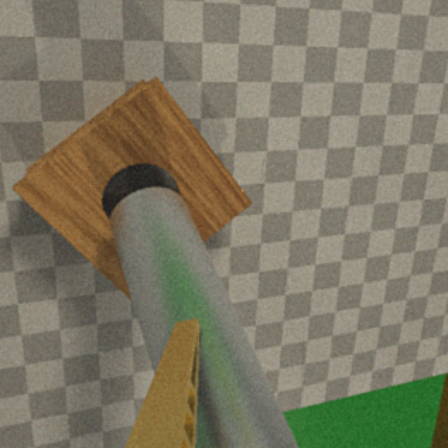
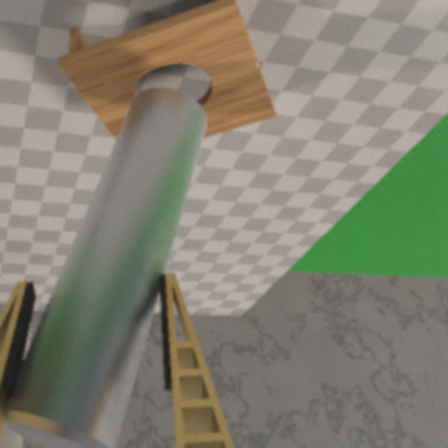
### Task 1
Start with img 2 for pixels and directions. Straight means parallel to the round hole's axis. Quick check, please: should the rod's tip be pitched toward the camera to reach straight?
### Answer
Yes

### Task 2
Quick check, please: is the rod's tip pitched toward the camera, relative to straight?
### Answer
No

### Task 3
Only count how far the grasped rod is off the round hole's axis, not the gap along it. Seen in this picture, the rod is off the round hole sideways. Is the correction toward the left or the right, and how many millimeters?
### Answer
Toward the right, 2.0 mm

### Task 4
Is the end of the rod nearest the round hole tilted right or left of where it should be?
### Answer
right

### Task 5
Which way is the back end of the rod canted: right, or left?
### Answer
It's canted left.
